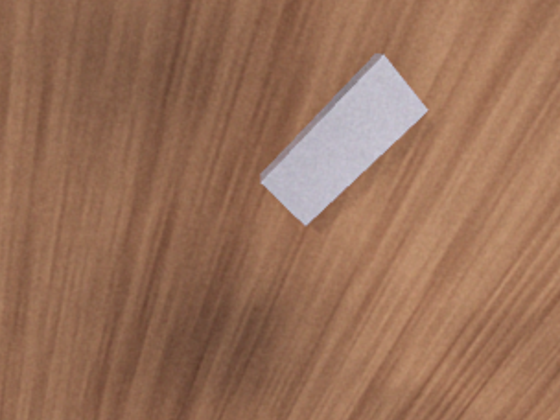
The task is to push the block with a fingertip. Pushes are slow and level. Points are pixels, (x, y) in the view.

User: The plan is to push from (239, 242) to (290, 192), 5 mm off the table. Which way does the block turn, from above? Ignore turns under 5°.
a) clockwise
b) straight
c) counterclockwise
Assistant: b
